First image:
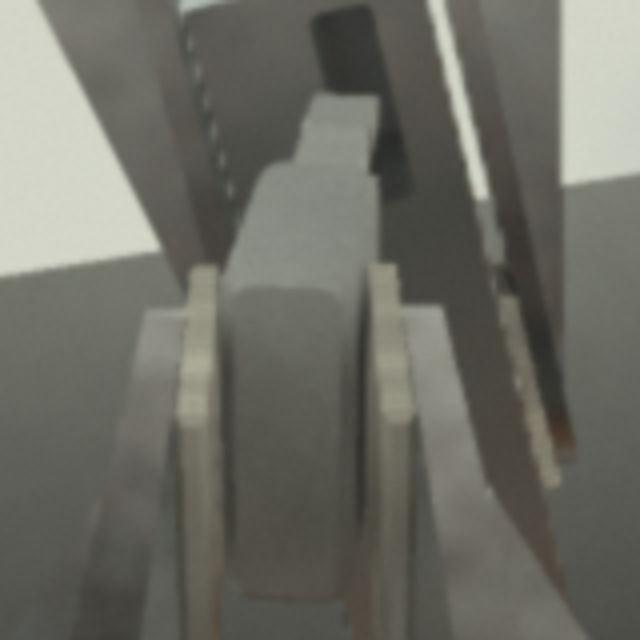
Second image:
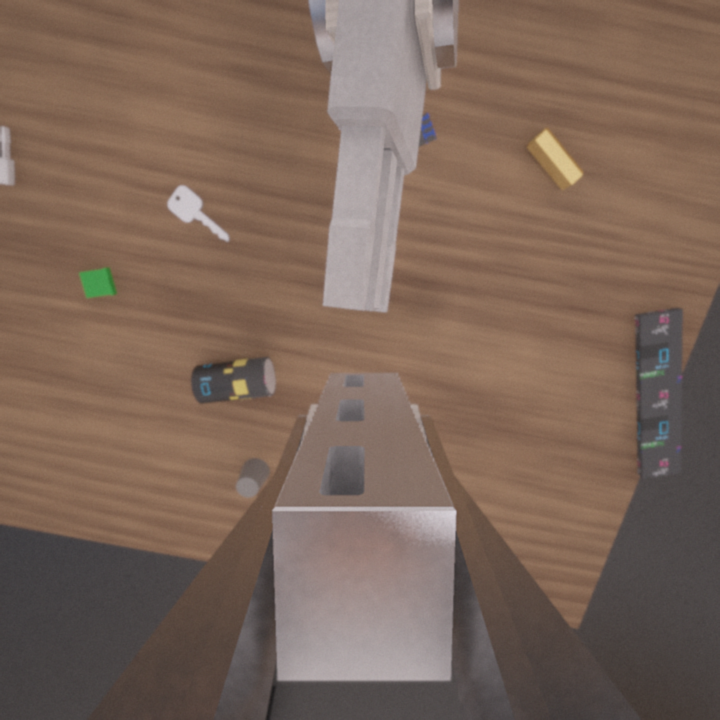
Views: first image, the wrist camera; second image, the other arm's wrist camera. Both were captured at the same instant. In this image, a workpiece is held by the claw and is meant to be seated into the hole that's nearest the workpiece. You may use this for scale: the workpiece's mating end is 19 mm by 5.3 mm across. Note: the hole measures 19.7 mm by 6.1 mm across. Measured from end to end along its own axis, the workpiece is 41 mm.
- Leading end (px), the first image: (345, 194)
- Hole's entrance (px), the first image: (362, 107)
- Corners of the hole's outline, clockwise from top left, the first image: (306, 16), (370, 1), (417, 196), (355, 210)
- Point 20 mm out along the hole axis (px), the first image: (370, 172)
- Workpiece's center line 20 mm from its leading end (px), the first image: (321, 297)
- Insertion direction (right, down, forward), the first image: [-0.02, -0.26, 0.97]
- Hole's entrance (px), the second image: (344, 467)
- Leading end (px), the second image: (358, 309)
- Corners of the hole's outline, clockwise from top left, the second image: (329, 446), (364, 446), (364, 495), (318, 495)
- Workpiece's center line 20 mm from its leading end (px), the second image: (374, 167)
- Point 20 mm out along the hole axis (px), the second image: (343, 338)
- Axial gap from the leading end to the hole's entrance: 24.3 mm
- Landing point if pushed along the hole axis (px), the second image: (358, 467)
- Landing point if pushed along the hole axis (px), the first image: (340, 112)
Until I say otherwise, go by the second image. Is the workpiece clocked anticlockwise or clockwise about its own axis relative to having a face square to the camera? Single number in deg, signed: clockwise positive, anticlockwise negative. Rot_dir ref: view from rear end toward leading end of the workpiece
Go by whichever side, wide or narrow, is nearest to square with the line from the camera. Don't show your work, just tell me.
+15
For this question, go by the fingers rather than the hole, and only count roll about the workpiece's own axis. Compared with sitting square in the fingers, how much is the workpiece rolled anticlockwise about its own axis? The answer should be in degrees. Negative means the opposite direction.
-1
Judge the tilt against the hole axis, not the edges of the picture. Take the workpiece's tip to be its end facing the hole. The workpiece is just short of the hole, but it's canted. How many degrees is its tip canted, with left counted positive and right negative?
+7°
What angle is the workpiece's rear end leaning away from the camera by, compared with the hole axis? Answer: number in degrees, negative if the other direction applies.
+1
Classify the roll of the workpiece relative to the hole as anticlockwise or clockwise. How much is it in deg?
Clockwise, 14 degrees
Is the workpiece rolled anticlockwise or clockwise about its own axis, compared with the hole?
Clockwise
